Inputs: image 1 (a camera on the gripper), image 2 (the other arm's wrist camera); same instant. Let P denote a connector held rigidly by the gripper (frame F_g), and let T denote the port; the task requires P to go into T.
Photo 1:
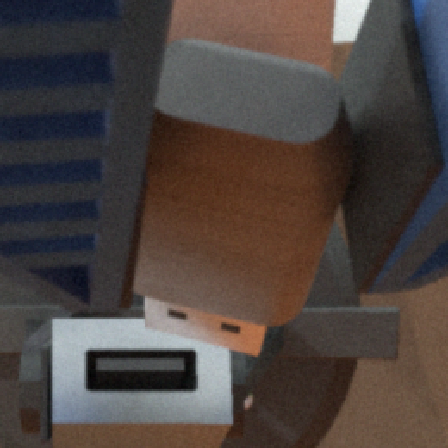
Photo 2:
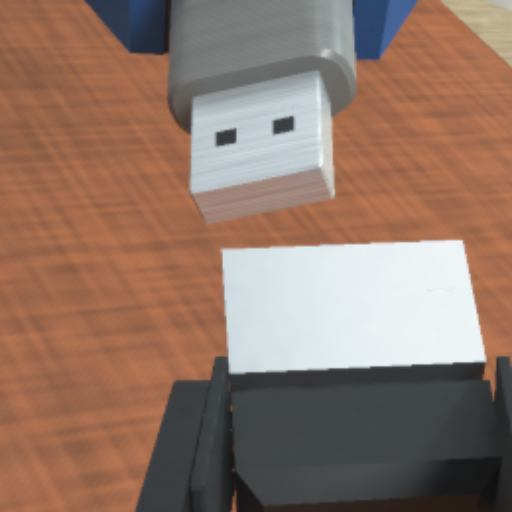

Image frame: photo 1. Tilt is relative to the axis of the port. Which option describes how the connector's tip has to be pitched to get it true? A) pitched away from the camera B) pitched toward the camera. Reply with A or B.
A

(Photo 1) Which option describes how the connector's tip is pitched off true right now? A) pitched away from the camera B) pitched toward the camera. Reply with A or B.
B

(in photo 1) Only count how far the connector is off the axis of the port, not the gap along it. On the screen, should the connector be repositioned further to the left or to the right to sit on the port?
It should be repositioned further to the left.

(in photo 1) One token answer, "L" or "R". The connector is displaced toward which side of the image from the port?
R

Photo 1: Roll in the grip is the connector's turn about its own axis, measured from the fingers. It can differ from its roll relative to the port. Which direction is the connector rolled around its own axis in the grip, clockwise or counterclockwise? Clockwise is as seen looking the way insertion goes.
Clockwise

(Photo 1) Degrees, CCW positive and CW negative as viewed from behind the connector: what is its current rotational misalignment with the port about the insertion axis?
-17°

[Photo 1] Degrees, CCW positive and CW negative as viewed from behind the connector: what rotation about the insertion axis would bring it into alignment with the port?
17°

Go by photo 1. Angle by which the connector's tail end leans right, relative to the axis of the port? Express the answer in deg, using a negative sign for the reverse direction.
-4
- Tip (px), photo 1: [206, 322]
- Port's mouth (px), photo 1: [141, 370]
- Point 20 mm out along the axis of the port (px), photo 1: [155, 307]
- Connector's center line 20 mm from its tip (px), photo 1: [219, 234]
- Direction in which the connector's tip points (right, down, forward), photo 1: [0.07, 0.32, 0.95]
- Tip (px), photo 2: [262, 196]
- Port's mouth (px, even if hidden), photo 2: [340, 295]
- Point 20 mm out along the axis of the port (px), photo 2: [320, 136]
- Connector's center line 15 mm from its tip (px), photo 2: [261, 77]
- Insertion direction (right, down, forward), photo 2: [0.10, 0.81, -0.58]
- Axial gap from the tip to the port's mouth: 10.3 mm
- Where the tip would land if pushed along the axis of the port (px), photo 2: [269, 283]
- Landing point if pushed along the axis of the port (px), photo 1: [194, 353]

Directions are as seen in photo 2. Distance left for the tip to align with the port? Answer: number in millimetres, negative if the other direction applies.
-5.8

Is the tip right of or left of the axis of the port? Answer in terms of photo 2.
Left

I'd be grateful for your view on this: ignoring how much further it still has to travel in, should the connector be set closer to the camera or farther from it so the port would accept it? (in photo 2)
farther

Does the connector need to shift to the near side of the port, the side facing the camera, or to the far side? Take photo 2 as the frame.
far
